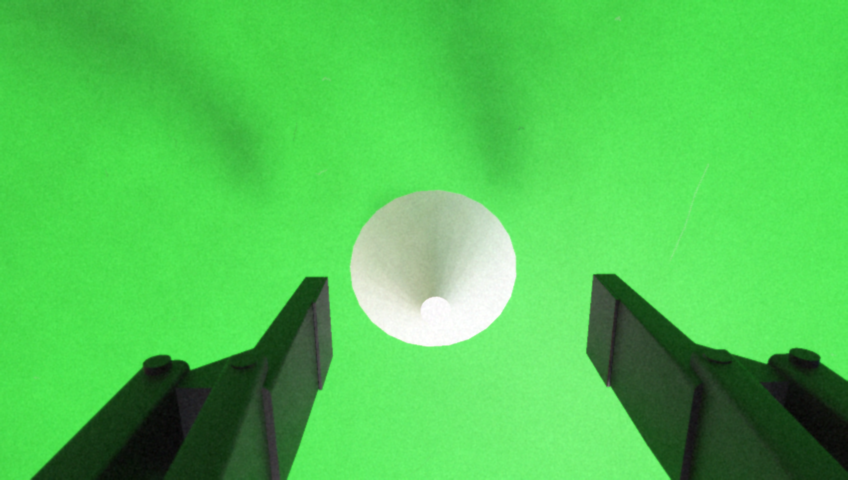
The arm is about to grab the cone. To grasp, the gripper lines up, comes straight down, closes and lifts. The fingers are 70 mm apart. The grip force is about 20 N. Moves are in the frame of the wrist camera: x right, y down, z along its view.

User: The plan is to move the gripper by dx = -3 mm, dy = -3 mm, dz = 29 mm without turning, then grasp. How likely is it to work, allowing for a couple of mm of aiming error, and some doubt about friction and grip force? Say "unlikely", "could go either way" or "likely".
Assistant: could go either way

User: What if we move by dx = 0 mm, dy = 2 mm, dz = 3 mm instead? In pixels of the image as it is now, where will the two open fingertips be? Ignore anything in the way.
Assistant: (332, 323) and (585, 320)

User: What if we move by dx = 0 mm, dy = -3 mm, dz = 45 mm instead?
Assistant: (353, 290) and (549, 288)

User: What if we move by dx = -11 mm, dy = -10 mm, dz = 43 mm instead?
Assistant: (321, 271) and (519, 269)

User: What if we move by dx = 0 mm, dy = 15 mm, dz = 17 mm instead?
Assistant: (340, 359) and (571, 356)
